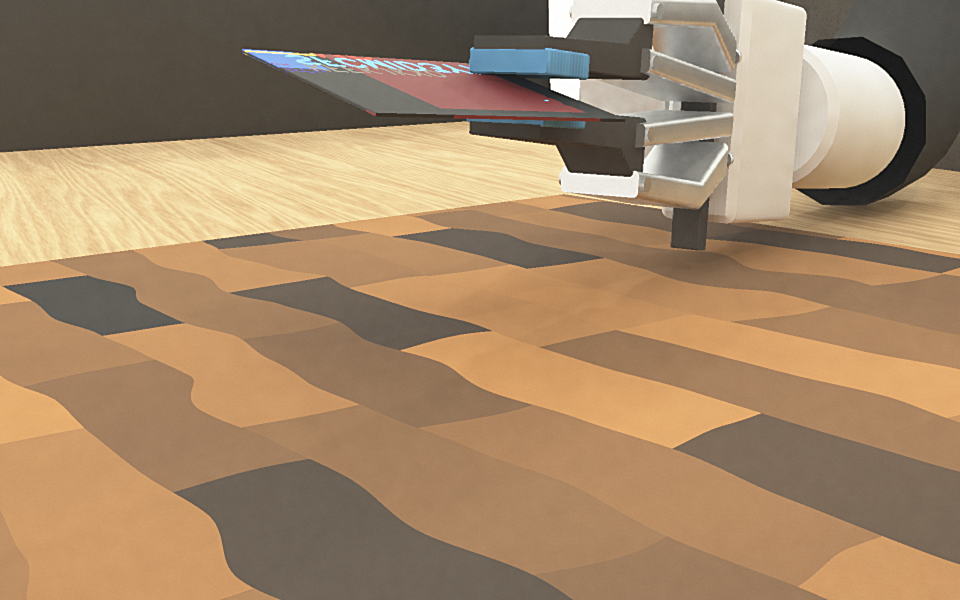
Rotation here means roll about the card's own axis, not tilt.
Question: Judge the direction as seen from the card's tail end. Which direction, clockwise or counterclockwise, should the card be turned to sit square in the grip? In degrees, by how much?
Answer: 15° clockwise
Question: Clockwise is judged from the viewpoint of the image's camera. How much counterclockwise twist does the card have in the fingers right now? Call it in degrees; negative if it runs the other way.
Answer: -15
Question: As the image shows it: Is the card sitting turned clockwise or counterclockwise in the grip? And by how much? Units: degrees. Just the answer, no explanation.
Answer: 15° clockwise
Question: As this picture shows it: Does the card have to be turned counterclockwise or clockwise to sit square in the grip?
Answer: counterclockwise
